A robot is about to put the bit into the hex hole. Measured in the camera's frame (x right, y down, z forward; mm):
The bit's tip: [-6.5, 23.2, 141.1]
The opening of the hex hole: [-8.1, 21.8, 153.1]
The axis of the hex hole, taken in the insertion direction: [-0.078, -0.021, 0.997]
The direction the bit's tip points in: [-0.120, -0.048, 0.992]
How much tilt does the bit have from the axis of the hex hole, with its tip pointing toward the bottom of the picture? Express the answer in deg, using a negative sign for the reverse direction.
-2

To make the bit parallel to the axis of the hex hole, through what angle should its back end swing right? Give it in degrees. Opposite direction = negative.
-2

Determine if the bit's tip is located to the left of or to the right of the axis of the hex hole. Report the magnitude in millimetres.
1 mm right

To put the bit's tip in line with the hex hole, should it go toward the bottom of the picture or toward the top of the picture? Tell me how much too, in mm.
1 mm up
